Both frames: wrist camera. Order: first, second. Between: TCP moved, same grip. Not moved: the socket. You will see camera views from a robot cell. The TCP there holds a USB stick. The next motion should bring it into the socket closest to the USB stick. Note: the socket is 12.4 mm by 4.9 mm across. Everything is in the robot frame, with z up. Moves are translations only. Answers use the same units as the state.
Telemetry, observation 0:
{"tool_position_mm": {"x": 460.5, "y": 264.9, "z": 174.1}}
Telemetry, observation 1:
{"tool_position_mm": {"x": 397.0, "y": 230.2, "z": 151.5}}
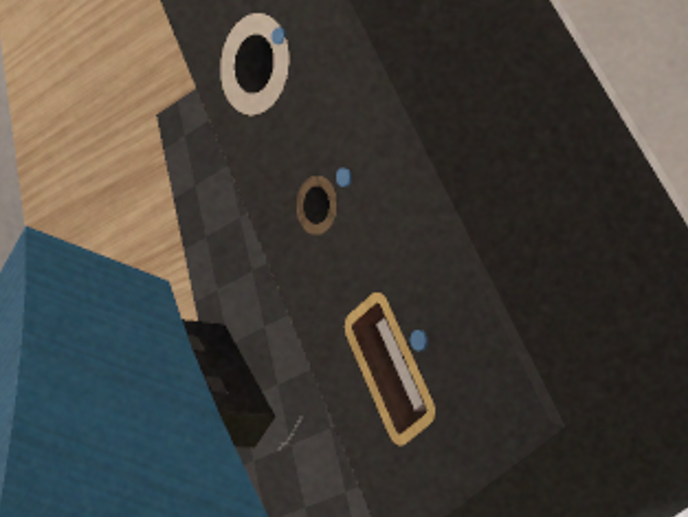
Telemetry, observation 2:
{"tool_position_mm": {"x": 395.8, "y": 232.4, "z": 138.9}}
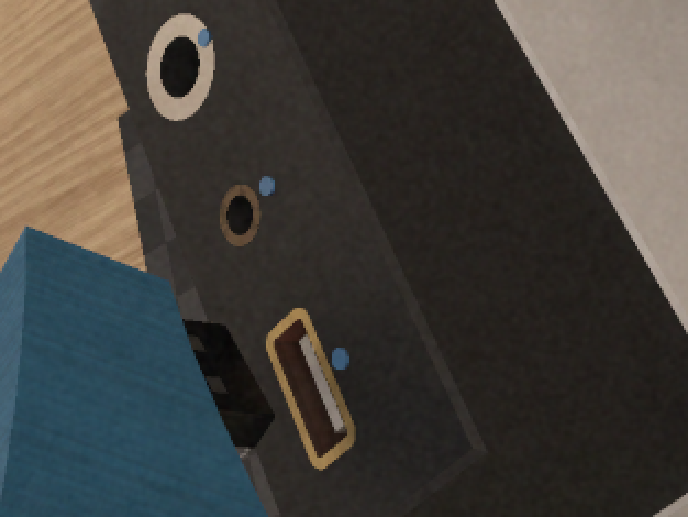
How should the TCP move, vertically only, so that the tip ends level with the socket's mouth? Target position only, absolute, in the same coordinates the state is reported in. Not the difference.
{"x": 395.8, "y": 232.4, "z": 134.0}
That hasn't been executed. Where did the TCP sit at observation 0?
{"x": 460.5, "y": 264.9, "z": 174.1}
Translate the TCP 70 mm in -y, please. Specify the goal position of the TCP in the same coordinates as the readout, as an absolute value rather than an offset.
{"x": 395.8, "y": 162.4, "z": 138.9}
